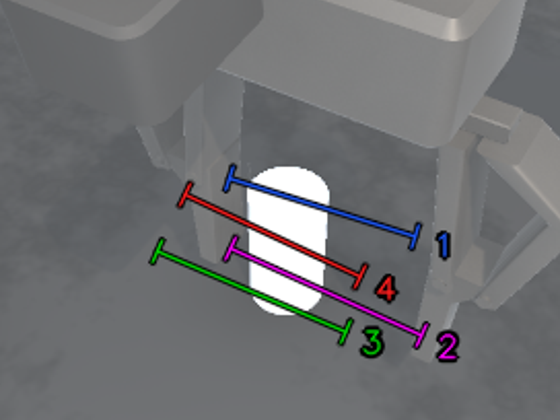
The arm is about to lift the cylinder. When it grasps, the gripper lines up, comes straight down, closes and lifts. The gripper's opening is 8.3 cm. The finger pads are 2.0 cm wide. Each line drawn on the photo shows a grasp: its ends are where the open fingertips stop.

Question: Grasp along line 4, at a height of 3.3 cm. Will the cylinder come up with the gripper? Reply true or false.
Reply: true
